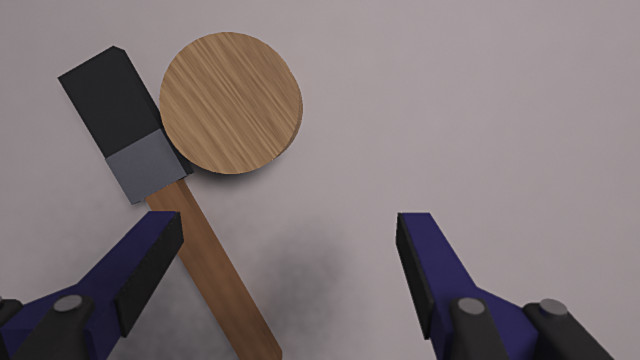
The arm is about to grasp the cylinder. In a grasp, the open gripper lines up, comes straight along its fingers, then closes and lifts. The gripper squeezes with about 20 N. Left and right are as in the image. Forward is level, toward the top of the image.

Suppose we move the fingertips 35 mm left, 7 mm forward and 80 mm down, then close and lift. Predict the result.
It slips out as the fingers close.

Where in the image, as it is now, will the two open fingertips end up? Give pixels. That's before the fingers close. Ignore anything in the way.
(163, 174) and (294, 175)

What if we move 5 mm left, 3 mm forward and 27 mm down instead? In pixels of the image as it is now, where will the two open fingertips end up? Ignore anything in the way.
(191, 200) and (367, 200)

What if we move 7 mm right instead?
(206, 226) and (420, 227)

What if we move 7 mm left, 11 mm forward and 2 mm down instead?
(157, 187) and (370, 188)

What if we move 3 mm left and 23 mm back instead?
(175, 303) and (384, 305)

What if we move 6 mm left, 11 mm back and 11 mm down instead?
(176, 252) and (370, 253)

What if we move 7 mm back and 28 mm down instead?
(208, 229) and (382, 230)

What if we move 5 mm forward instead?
(181, 210) and (396, 211)

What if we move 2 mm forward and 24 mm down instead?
(204, 204) and (384, 205)
